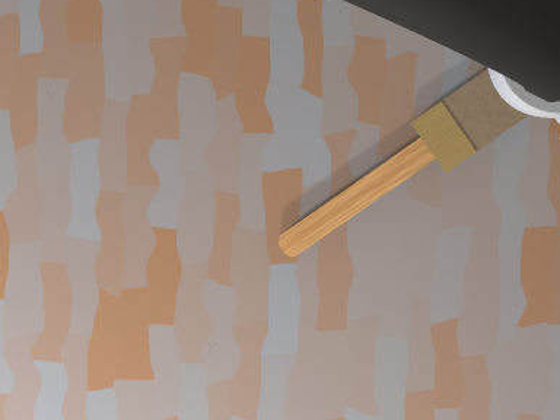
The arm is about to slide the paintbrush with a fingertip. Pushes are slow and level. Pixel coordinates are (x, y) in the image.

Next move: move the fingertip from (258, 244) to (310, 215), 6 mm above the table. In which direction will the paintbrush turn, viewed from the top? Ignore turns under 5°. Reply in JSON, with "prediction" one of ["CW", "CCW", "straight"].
{"prediction": "straight"}
